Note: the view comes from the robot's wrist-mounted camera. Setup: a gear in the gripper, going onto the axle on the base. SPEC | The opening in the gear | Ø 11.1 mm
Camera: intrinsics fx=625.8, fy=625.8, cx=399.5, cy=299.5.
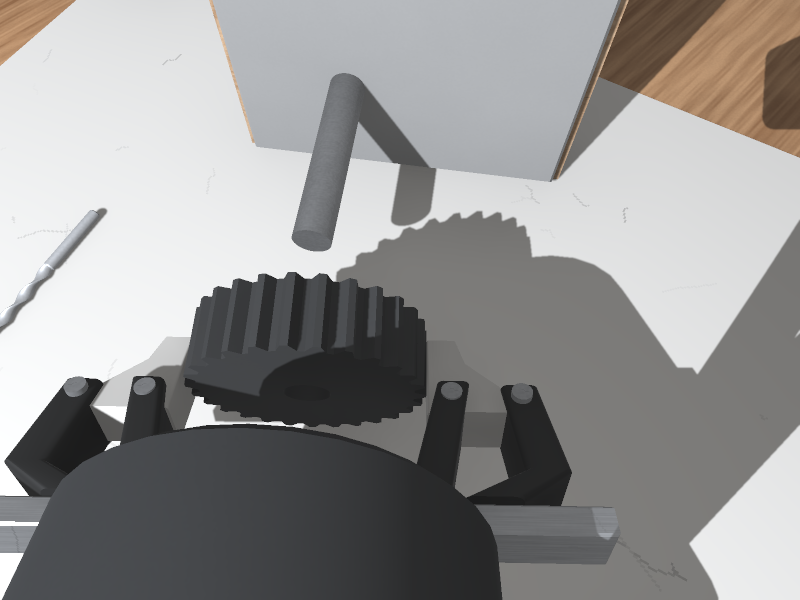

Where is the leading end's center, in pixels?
(313, 328)
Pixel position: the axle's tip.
(311, 241)
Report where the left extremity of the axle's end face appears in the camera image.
(291, 236)
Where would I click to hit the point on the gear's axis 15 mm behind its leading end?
(307, 386)
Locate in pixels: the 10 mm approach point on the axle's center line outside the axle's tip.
(303, 274)
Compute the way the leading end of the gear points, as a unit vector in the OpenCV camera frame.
[0.02, -0.89, 0.47]
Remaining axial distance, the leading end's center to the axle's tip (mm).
25.1 mm
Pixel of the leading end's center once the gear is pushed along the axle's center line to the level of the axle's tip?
(331, 242)
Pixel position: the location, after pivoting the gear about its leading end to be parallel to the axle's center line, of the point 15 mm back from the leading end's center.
(300, 386)
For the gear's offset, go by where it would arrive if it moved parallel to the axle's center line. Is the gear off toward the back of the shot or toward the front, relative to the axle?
Toward the front
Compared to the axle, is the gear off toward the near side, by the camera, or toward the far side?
Toward the near side, 1.9 mm.
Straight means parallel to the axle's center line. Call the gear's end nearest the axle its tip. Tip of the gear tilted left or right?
Left
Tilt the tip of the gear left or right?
Right
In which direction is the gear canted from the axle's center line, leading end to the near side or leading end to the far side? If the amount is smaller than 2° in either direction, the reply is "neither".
Far side
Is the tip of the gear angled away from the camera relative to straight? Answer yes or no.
yes
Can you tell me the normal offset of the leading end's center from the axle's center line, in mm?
5.6 mm
